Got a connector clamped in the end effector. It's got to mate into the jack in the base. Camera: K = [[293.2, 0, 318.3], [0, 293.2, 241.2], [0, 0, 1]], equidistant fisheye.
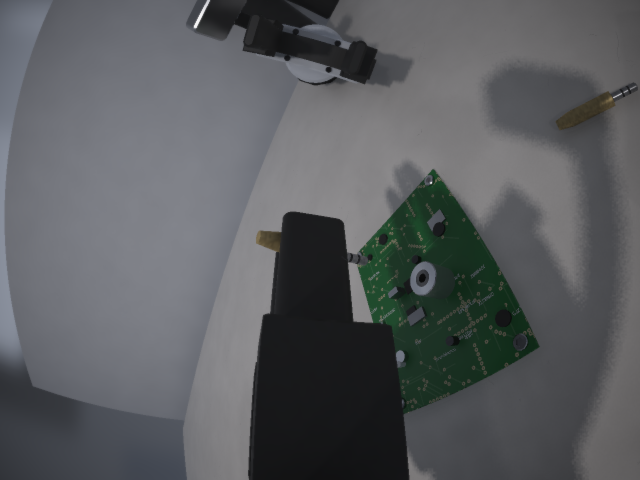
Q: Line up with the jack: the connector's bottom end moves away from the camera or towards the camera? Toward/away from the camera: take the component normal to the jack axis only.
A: towards

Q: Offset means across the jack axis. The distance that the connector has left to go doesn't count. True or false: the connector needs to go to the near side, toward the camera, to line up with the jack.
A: True

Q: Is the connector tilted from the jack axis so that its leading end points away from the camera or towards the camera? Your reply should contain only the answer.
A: away

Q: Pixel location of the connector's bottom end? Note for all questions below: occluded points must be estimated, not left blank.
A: [366, 261]

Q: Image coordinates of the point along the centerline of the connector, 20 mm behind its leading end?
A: [321, 251]

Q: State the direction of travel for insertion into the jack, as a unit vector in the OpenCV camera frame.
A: [0.86, 0.25, 0.46]

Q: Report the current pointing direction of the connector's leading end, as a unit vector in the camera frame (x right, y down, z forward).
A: [0.85, 0.21, 0.48]

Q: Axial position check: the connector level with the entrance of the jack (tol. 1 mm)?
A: no

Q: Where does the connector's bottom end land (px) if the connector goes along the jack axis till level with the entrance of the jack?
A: [419, 275]
